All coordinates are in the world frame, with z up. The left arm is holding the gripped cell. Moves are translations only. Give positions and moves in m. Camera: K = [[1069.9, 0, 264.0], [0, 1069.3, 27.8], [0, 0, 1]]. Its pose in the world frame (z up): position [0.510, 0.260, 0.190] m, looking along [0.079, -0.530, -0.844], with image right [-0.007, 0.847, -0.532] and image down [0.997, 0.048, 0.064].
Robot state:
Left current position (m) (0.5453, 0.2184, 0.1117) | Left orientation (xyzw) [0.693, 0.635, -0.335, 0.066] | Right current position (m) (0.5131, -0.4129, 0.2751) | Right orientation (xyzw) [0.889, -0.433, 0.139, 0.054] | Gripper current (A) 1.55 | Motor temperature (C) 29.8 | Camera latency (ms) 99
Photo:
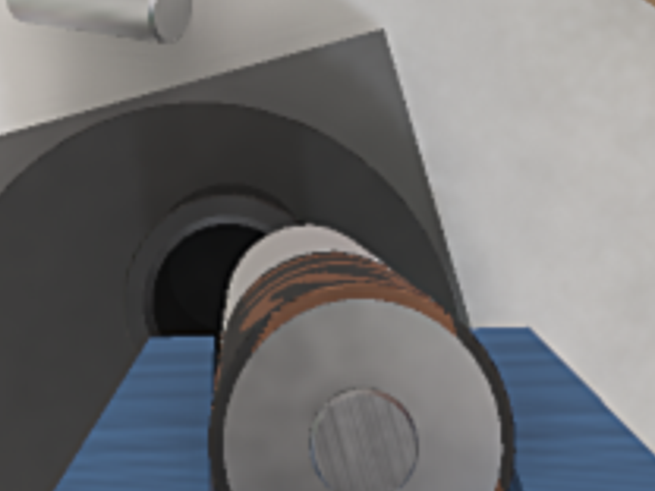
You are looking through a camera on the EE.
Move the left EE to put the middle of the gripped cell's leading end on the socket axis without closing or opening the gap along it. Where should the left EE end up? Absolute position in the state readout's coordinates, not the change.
(0.5462, 0.2098, 0.1176)
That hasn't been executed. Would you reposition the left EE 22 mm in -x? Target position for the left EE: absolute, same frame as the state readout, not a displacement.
(0.5233, 0.2184, 0.1117)
